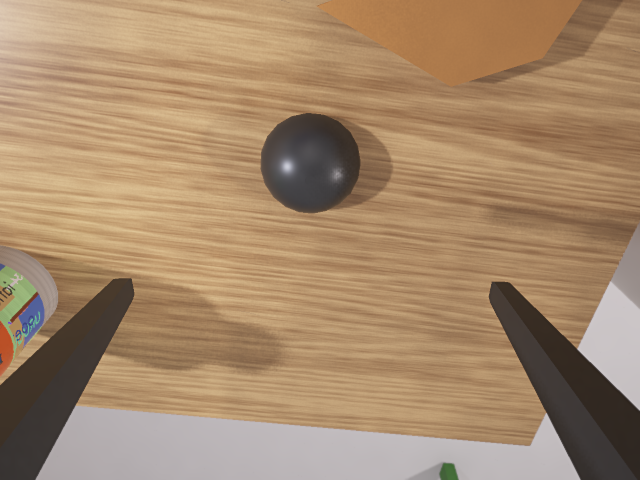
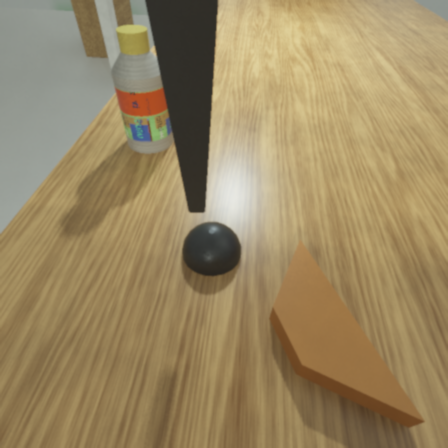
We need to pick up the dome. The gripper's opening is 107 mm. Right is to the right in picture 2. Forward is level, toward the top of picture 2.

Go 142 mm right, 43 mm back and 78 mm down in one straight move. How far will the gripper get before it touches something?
All the way
